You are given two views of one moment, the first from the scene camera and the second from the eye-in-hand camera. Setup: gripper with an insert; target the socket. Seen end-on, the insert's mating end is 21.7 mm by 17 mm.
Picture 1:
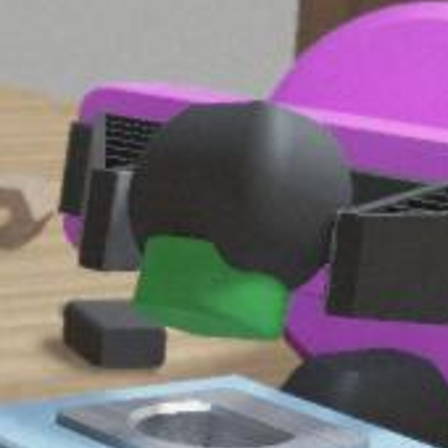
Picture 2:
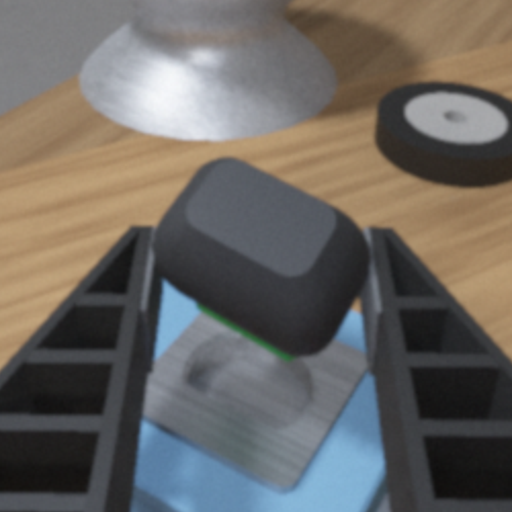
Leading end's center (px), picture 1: [205, 327]
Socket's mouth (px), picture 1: [213, 424]
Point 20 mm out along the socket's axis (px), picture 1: [223, 283]
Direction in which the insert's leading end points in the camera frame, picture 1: [-0.24, 0.92, -0.30]
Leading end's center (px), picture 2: [260, 307]
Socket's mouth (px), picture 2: [250, 377]
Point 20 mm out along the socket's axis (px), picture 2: [254, 289]
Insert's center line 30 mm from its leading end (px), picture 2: [260, 217]
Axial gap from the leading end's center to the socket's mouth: 14.1 mm
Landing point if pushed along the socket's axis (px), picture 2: [257, 367]
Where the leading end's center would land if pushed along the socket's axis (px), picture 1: [198, 427]

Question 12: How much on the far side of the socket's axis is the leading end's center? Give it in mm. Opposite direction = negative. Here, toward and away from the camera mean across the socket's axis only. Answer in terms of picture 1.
-1.8

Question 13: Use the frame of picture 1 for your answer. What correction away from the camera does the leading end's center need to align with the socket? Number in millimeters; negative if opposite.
+1.8

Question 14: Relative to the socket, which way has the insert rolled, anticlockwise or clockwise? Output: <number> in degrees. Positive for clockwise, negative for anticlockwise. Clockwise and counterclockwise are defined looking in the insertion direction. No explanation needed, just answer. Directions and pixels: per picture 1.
0

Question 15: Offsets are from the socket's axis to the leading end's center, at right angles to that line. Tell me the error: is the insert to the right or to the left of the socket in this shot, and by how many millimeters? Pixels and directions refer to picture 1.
To the left, 2.0 millimeters

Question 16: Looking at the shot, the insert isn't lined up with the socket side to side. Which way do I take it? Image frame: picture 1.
Right

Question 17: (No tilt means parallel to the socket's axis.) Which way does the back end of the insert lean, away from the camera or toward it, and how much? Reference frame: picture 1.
Away from the camera, 21 degrees.

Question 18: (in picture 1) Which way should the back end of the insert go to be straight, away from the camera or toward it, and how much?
Toward the camera, 21 degrees.

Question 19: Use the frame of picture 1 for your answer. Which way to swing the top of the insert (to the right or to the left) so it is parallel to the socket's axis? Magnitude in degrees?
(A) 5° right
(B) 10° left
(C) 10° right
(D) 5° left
B

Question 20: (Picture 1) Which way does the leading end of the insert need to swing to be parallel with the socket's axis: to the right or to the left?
Right
